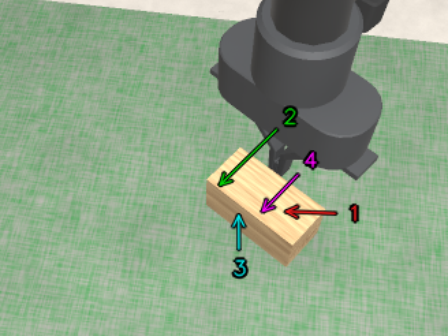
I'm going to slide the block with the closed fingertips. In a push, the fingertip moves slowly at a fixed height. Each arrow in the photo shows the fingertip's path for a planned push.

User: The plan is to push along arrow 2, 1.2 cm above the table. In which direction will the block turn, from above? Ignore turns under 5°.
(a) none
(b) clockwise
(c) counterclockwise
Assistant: c
